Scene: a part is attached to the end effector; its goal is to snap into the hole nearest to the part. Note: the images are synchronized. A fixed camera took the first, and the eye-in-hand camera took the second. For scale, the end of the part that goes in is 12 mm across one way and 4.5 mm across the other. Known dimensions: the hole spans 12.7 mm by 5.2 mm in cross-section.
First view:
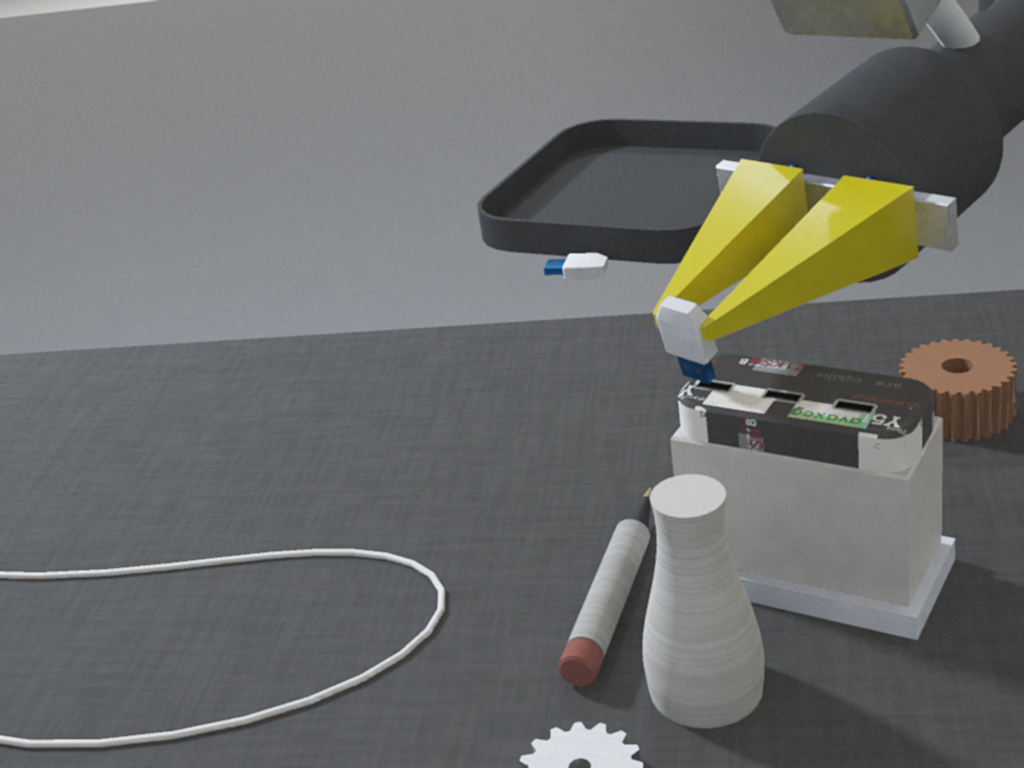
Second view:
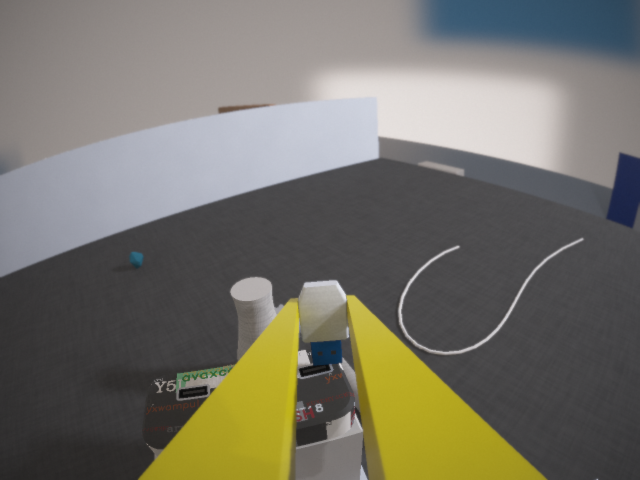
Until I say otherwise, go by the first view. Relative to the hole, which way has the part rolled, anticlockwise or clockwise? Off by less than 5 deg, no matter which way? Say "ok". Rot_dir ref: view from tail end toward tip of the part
clockwise
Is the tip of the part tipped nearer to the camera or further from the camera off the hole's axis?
further
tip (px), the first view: [699, 376]
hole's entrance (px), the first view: [714, 385]
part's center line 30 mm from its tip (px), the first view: [680, 313]
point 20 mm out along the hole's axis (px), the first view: [710, 336]
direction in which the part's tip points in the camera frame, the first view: [0.30, 0.72, 0.63]
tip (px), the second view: [327, 361]
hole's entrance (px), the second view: [314, 369]
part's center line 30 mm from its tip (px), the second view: [321, 294]
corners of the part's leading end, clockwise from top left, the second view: [313, 360], [342, 357], [342, 363], [313, 366]
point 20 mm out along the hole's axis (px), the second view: [310, 334]
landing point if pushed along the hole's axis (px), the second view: [328, 366]
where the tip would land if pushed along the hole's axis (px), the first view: [700, 383]
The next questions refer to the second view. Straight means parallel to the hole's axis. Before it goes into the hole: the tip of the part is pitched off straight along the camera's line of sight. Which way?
Toward the lens
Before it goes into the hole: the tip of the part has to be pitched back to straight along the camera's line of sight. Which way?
Away from the lens
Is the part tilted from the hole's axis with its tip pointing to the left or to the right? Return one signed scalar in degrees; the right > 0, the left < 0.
1
